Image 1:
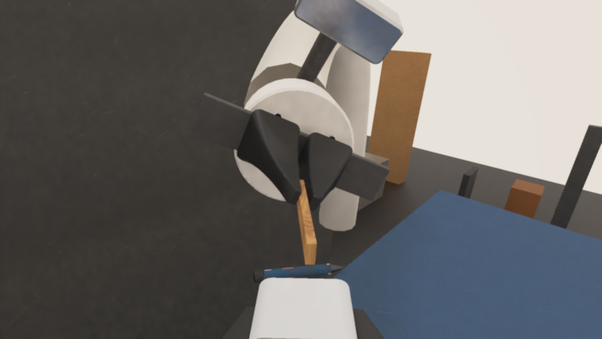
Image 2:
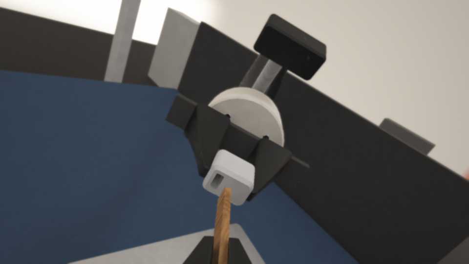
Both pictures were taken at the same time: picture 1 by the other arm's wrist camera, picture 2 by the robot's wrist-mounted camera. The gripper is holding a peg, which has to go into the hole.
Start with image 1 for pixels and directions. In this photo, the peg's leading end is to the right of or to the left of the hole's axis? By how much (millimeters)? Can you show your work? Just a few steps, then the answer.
Leading end at x=311, y=254, hole at x=326, y=297
Gap along the axis ≈ 13.7 mm
Pushed straight in, it lands at x=311, y=284
Its miss has a component of 15.0 px to the left
Scale that way ≈ 3.45 px/mm
Offset = 15.0 / 3.45 = 4.3 mm
Answer: left, 4.3 mm

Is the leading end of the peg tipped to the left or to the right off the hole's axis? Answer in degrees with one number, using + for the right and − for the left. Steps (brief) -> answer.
Leading end at x=311, y=254
30 mm back along its center line: x=303, y=208
If it were straight, that would be at x=310, y=208
The difference has a component of 7.4 px to the left
At about 2.44 px/mm, that's 7.4 / 2.44 = 3.0 mm
Its rear end leans asin(3.0 / 30) = 6° that way, so its leading end points to the right
Answer: 6

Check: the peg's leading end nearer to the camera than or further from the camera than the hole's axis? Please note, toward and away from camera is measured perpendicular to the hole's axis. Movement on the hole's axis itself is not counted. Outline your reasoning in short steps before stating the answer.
Image 1: leading end at x=311, y=254, hole at x=326, y=297
Image 2: leading end at x=224, y=193, hole at x=216, y=181
Let g be the gap along the axis, d the offset away from image 1's camera, and s the offset to the right in image 1
s ≈ -4.3 mm
In image 1 it looks 13.4 mm out along the axis: 0.7 g - 0.72 d - 0.02 s = 13.4
In image 2 it looks 4.3 mm out along the axis: 0.55 g + 0.81 d - 0.21 s = 4.3
Solving: g = 13.7 mm, d = -5.1 mm
Answer: nearer

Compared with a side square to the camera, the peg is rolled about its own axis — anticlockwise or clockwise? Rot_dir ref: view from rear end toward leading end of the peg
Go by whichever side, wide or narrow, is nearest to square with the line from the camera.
anticlockwise

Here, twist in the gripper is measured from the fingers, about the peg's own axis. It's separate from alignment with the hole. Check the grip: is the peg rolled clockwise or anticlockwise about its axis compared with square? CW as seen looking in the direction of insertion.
clockwise

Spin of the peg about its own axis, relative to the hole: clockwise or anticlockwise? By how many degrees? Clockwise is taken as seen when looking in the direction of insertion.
anticlockwise, 3°
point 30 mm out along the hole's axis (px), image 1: x=322, y=238
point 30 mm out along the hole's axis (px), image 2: x=204, y=219
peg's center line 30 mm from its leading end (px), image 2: x=220, y=243
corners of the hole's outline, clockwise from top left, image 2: x=217, y=172, x=224, y=176, x=216, y=190, x=209, y=186
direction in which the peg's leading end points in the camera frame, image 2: [0.02, -0.39, 0.92]
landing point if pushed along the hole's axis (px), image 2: x=228, y=178
